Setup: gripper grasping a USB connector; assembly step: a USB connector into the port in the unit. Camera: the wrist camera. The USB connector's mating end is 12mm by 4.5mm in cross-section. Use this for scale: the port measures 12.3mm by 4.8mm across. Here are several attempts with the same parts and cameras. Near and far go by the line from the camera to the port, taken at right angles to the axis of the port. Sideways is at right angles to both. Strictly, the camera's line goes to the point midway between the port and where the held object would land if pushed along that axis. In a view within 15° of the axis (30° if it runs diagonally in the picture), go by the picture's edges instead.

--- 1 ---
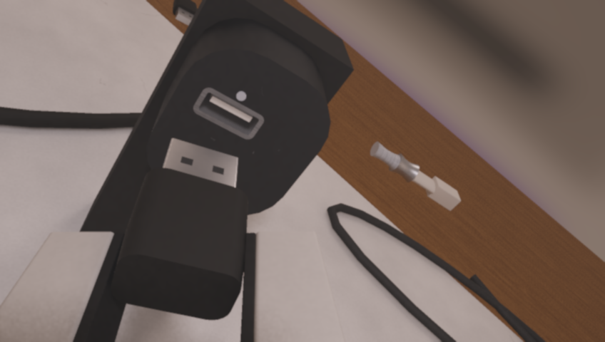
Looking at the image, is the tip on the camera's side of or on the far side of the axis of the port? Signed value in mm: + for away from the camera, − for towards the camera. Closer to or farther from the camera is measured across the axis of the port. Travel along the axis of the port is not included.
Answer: -1

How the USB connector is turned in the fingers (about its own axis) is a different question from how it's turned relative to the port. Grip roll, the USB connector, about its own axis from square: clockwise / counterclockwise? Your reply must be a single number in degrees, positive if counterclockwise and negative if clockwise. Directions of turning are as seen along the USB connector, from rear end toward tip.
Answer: -20

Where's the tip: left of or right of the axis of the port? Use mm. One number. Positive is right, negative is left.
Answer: -4
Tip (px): (202, 157)
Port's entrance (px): (229, 114)
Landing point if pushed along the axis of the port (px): (212, 107)

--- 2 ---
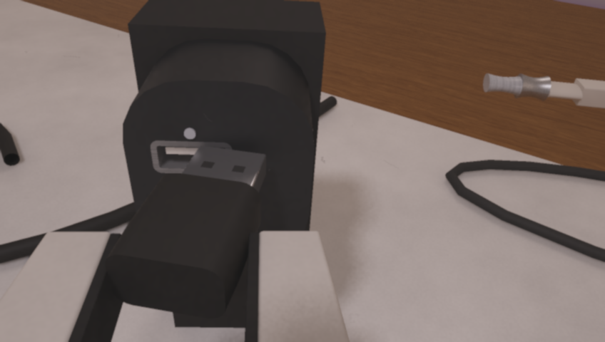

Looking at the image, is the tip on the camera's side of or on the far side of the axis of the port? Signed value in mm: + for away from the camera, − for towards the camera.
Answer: -3

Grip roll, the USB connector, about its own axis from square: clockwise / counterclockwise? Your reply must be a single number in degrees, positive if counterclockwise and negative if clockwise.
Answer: 0

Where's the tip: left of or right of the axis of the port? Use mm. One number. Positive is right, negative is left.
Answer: 7
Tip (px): (233, 159)
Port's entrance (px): (192, 157)
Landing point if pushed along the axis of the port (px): (234, 154)

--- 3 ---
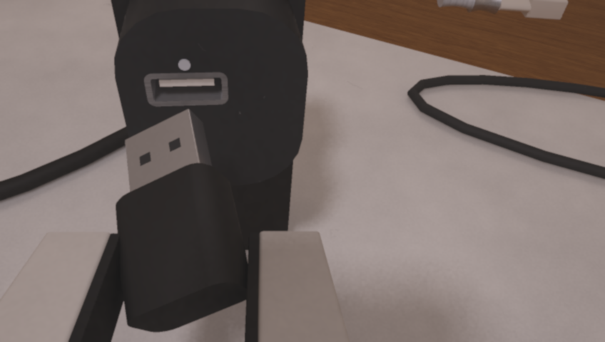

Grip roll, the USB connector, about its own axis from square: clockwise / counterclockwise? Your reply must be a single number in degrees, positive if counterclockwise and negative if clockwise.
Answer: 25

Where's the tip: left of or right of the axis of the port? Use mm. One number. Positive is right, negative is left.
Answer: -3
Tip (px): (164, 130)
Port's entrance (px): (187, 89)
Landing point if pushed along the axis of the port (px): (167, 91)

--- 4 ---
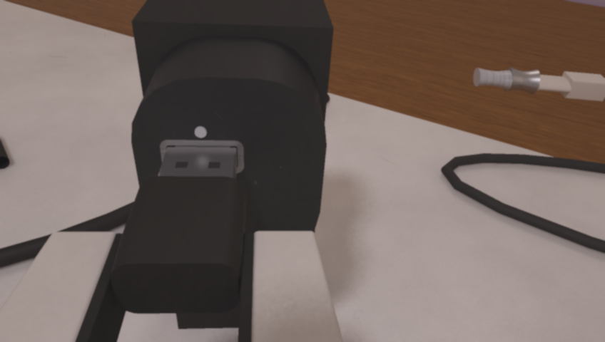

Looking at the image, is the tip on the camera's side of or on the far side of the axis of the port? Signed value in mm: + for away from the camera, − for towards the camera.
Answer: 0

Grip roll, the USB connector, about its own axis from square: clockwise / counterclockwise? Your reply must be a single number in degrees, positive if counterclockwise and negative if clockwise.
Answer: 0

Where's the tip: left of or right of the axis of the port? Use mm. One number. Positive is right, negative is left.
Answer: 0
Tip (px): (202, 157)
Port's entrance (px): (202, 156)
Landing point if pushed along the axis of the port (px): (202, 156)

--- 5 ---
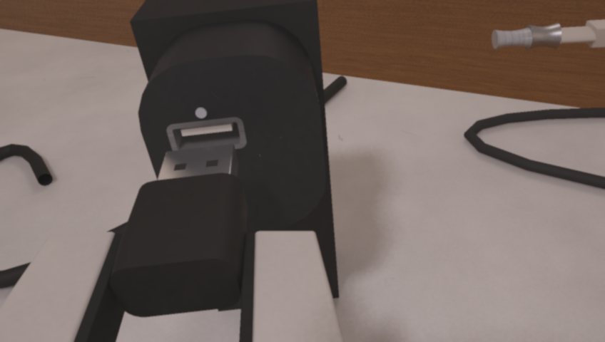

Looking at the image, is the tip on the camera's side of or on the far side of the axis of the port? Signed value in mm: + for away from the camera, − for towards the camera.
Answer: 0

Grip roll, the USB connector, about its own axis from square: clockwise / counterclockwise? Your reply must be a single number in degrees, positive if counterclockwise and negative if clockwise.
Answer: 8

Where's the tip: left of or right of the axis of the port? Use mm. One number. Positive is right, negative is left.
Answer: 0
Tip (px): (202, 157)
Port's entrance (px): (207, 136)
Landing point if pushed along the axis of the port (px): (207, 135)

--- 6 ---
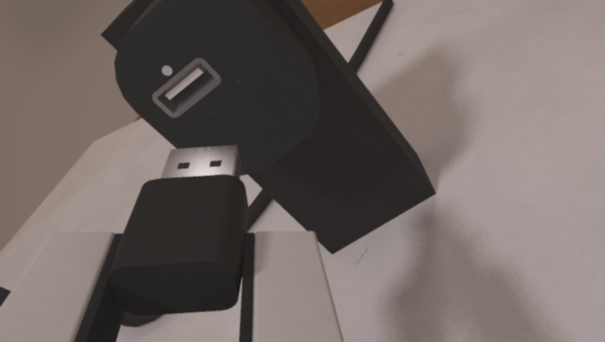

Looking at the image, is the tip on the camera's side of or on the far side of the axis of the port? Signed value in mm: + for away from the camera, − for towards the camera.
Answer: 2

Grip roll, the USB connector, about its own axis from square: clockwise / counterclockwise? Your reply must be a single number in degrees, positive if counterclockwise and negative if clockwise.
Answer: 6

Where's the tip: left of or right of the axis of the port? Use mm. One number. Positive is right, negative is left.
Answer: 7
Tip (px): (206, 157)
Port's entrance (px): (186, 88)
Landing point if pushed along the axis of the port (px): (216, 108)

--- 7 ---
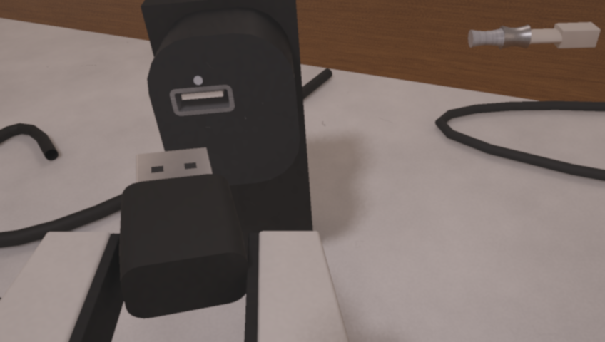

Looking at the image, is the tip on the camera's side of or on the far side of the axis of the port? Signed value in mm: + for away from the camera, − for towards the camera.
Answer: -3

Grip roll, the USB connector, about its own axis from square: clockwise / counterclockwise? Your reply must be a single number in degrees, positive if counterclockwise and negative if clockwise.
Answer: 0

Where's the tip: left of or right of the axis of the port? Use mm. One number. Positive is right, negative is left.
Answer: -3
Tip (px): (173, 161)
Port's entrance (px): (202, 100)
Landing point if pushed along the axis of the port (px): (194, 86)

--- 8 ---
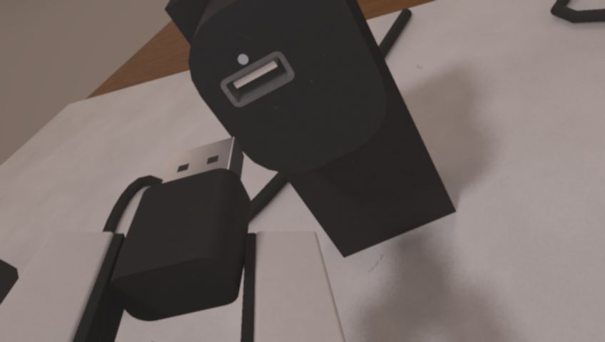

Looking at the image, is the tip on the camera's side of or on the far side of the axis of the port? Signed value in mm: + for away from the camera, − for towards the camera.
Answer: 7

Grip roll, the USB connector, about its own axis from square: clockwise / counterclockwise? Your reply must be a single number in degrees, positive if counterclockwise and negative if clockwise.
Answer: 21

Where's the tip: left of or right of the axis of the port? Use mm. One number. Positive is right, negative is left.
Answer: -7
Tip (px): (208, 154)
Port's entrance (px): (257, 80)
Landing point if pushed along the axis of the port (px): (218, 106)
